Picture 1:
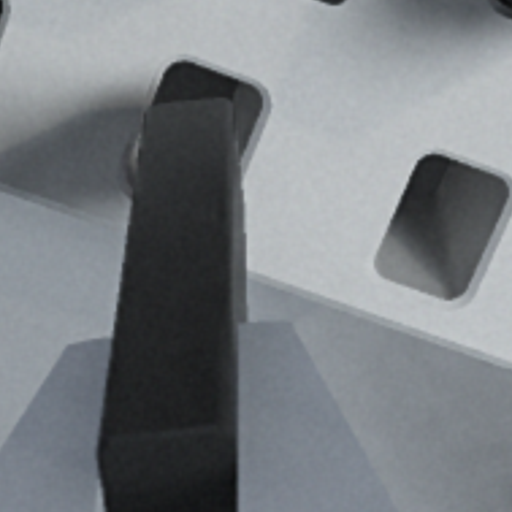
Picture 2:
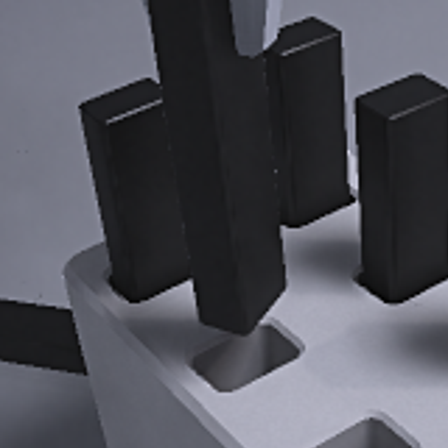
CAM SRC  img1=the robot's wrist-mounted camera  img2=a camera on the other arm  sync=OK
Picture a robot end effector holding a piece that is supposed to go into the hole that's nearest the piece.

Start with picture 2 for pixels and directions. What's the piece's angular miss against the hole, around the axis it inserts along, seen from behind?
27 degrees counterclockwise
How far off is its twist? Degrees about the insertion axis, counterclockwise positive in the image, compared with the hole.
+27
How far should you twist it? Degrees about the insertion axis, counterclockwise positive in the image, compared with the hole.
-27
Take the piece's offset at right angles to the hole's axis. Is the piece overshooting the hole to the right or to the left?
right
